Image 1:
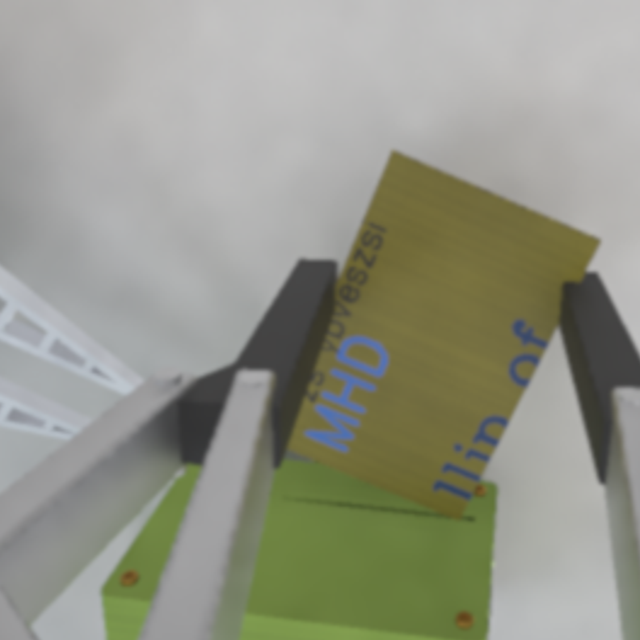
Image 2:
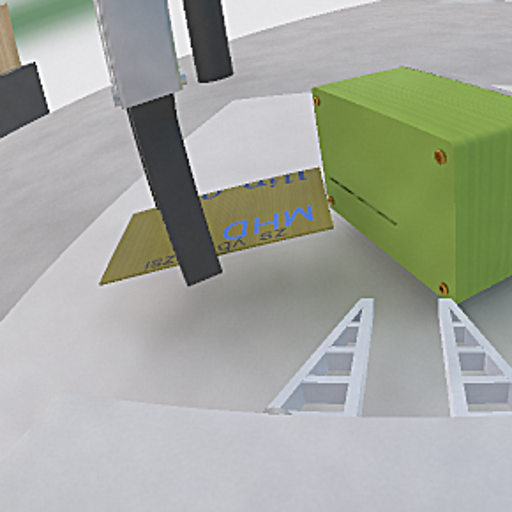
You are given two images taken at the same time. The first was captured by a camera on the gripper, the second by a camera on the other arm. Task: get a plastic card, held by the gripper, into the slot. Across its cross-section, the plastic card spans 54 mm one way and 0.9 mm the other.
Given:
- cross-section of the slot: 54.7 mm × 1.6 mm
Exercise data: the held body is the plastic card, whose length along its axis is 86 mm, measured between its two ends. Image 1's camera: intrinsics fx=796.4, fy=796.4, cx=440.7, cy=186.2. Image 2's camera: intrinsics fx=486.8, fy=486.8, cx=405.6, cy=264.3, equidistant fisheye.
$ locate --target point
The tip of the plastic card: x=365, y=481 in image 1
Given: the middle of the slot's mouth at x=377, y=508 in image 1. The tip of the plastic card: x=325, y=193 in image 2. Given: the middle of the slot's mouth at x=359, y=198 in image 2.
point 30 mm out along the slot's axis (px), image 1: x=378, y=414
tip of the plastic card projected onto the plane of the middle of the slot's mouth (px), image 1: x=364, y=527
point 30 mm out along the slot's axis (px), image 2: x=291, y=224
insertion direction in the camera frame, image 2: [0.82, -0.37, 0.43]
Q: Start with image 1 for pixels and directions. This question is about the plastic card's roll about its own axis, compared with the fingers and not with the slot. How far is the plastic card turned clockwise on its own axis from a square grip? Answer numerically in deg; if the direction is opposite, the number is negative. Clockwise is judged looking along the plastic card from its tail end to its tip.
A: 3
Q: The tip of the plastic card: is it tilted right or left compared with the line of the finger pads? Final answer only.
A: left
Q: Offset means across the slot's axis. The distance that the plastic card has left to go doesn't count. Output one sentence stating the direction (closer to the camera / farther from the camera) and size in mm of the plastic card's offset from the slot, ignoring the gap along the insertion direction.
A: The plastic card is 7.6 mm closer to the camera.
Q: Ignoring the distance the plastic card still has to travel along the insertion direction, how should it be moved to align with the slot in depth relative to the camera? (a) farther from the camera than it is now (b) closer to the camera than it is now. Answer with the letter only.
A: a
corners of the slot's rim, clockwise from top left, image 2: x=329, y=176, x=396, y=222, x=396, y=226, x=330, y=179
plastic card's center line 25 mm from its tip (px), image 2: x=261, y=208
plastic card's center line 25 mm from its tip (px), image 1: x=400, y=404
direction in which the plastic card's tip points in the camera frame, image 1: [-0.39, 0.88, 0.26]
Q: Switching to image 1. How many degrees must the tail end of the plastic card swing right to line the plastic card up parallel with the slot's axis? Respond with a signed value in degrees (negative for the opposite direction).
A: -21
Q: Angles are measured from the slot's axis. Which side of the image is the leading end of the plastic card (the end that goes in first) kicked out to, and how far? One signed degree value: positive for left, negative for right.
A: 21°
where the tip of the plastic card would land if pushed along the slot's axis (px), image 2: x=359, y=181
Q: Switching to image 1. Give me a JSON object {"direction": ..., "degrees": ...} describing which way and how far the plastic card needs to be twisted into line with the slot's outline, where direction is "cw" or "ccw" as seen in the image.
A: {"direction": "cw", "degrees": 2}
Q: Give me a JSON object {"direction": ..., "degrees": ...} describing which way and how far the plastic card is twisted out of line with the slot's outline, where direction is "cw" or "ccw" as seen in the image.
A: {"direction": "ccw", "degrees": 2}
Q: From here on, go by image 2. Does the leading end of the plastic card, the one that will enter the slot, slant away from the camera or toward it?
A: toward
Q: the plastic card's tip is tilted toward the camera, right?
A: yes
